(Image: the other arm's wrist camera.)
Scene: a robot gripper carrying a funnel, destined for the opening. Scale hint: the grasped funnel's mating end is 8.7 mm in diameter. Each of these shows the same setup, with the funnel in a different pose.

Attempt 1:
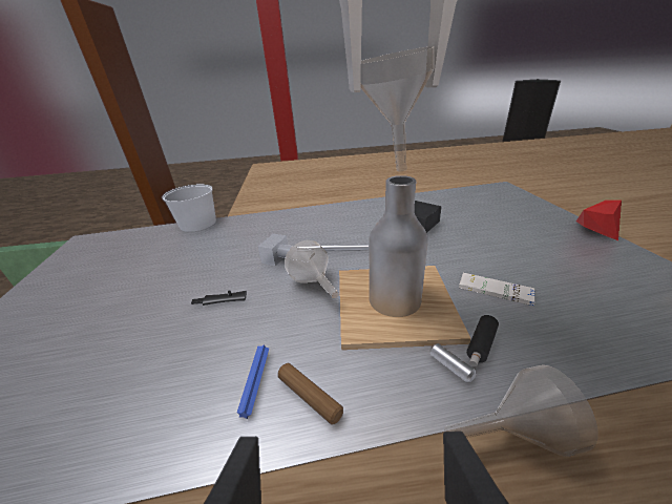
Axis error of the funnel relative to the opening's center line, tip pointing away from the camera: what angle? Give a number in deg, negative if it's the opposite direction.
4
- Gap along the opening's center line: 9.8 mm

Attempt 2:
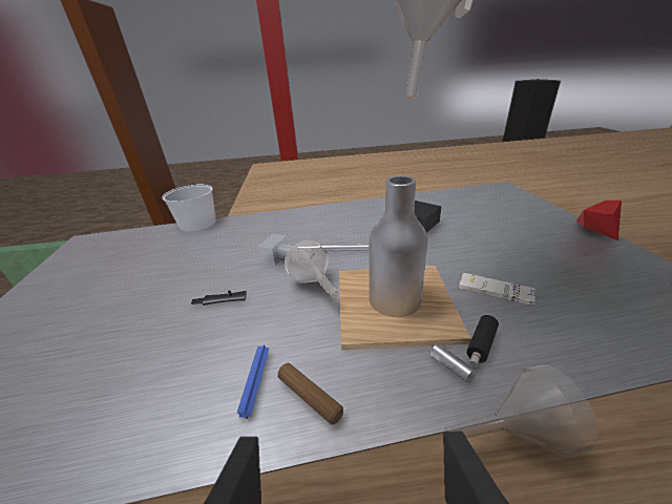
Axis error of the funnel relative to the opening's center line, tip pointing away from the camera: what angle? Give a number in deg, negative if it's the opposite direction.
-19
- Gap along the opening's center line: 52.3 mm

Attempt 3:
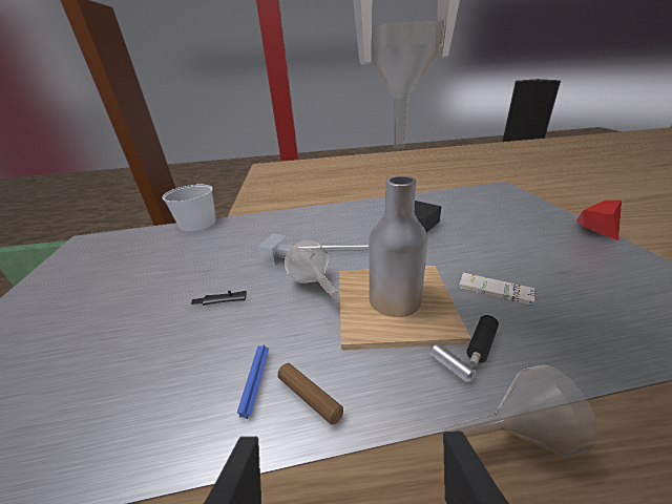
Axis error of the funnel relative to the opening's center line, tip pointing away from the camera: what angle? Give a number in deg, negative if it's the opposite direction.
0
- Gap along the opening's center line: 22.9 mm

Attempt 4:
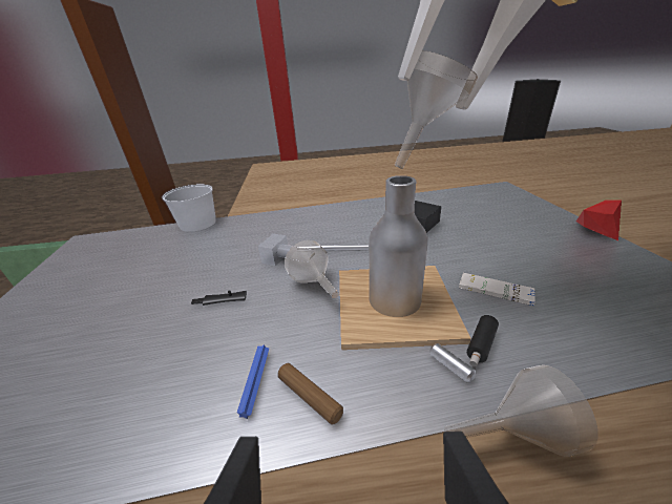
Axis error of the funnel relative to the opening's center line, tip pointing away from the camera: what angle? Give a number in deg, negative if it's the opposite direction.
-11
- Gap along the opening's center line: 8.0 mm

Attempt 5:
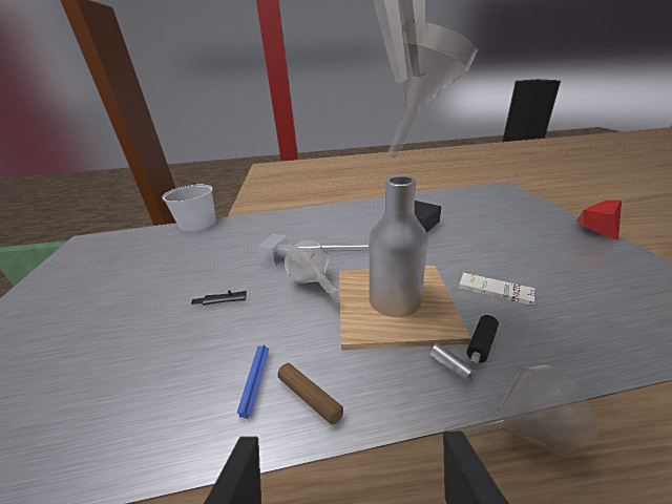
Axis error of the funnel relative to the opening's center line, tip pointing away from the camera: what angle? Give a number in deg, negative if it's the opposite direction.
-10
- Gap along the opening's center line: 20.5 mm

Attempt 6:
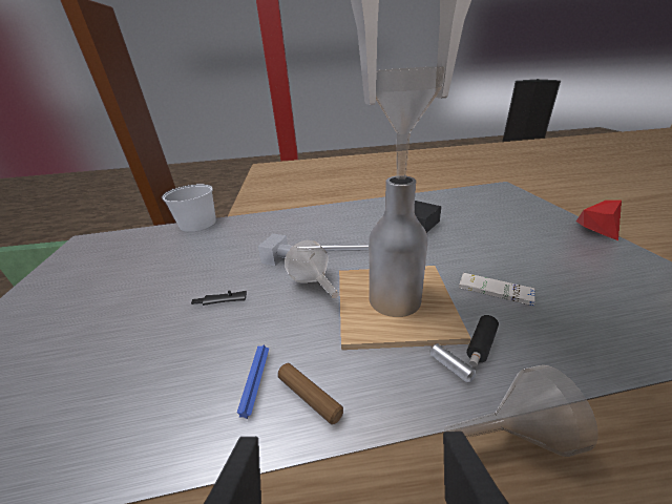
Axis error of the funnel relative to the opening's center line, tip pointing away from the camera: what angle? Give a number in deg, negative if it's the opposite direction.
0
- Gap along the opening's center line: 1.9 mm

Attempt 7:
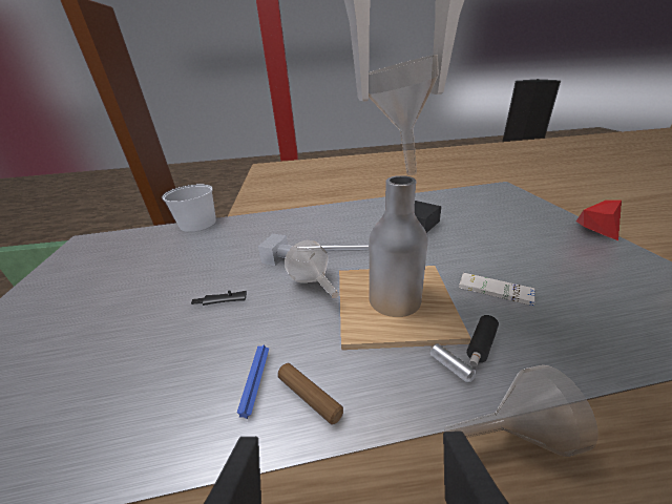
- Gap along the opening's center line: 5.3 mm

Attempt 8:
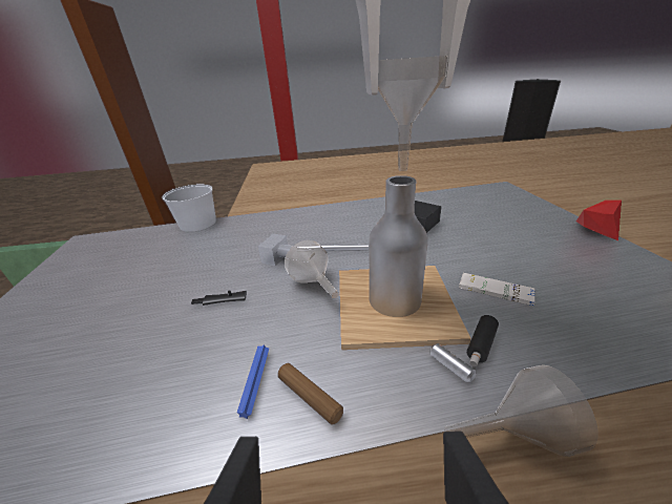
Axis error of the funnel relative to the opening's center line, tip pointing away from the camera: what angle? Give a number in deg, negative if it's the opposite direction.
0
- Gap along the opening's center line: 7.2 mm
